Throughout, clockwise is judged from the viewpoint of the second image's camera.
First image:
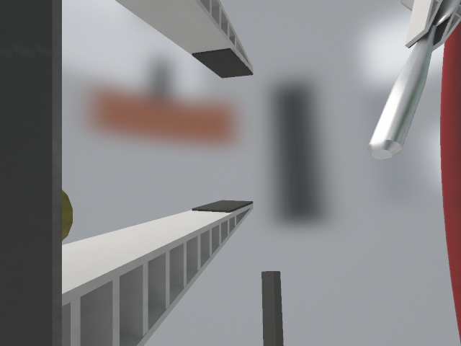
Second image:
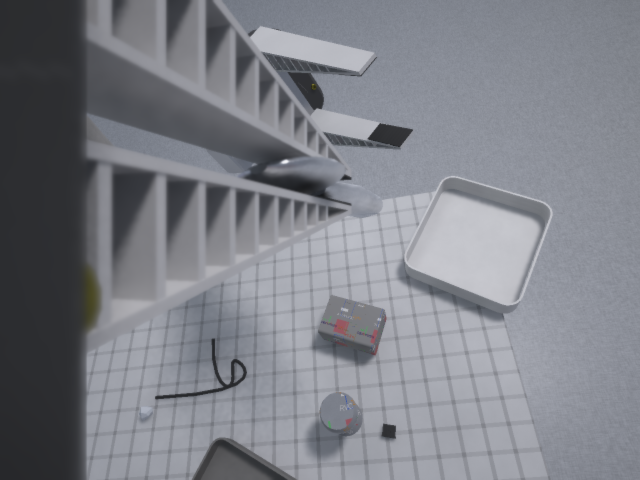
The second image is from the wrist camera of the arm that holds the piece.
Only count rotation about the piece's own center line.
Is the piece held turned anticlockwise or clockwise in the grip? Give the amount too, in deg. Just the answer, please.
15° anticlockwise

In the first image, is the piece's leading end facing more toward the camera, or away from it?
toward
